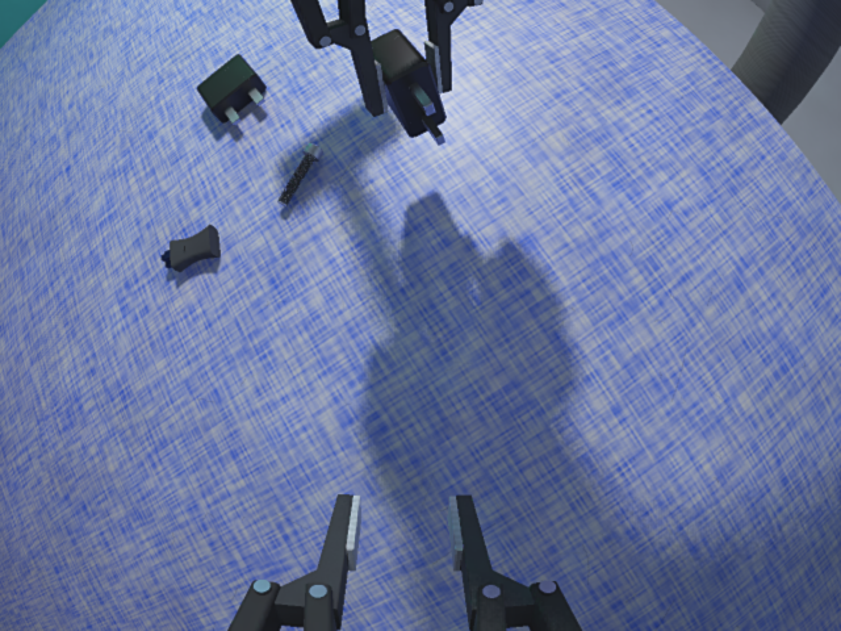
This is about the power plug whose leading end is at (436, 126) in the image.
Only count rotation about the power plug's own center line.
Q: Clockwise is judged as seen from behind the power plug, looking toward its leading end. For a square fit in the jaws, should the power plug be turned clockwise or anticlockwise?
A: Anticlockwise
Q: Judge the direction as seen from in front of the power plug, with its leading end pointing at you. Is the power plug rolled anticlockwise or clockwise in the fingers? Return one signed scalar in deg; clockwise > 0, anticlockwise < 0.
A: -15
